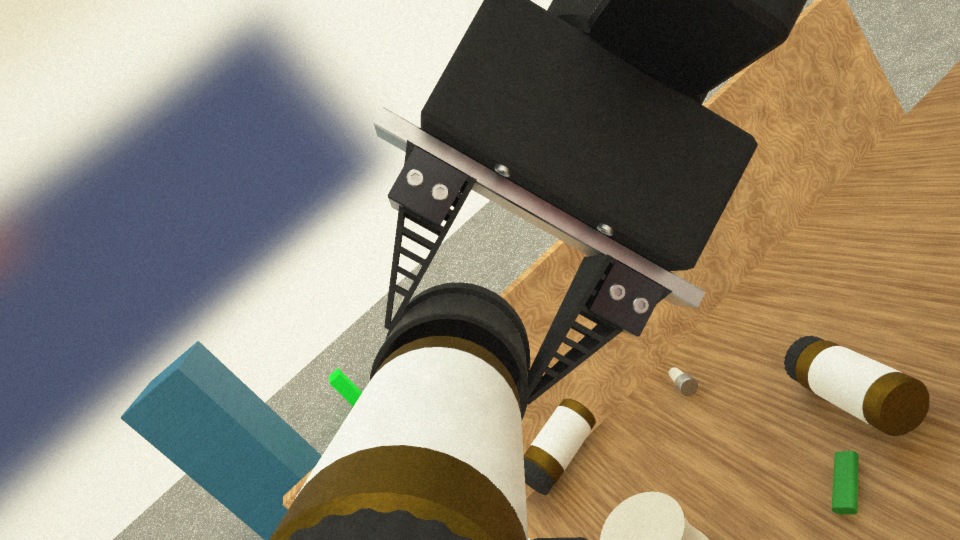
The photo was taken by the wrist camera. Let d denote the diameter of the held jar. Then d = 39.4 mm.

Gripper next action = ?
It's lined up and straight, so slide it straight in.
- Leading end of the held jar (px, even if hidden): [444, 407]
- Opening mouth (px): [448, 390]
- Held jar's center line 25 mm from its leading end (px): [431, 454]
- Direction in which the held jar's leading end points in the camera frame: [0.04, -0.17, 0.98]
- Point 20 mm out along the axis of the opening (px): [440, 421]
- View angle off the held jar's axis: 23.9°
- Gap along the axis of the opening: 11.4 mm
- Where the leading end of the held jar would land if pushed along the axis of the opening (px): [448, 390]
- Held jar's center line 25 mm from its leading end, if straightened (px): [431, 454]
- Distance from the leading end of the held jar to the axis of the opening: 0.0 mm
